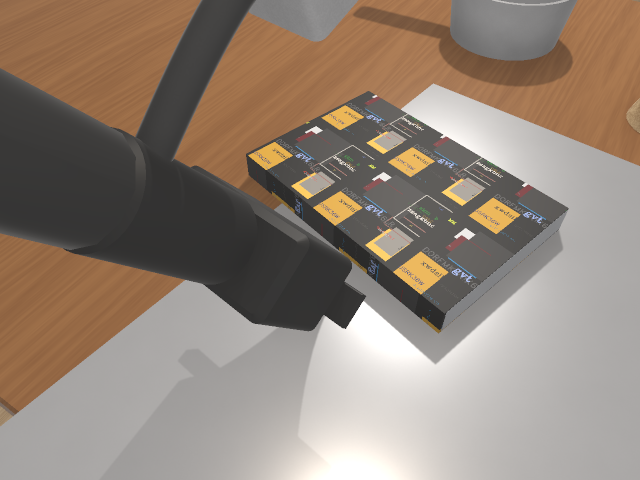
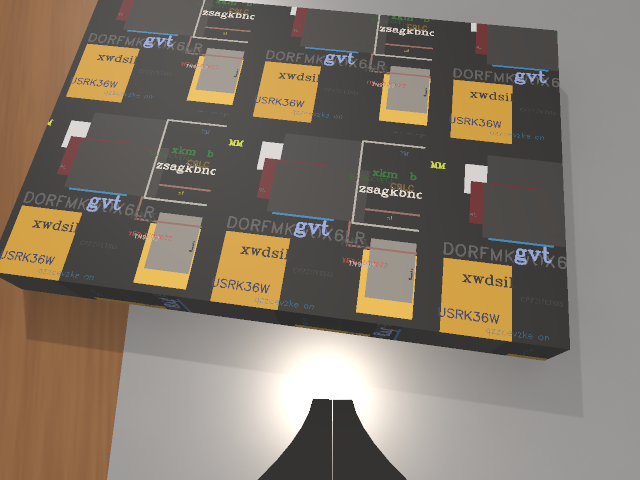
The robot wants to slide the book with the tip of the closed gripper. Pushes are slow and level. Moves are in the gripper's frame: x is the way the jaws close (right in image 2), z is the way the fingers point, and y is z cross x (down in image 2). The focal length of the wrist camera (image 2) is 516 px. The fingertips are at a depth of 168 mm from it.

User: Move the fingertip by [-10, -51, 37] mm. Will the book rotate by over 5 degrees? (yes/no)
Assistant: no

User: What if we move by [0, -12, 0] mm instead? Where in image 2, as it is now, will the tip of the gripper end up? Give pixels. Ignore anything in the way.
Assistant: [332, 379]
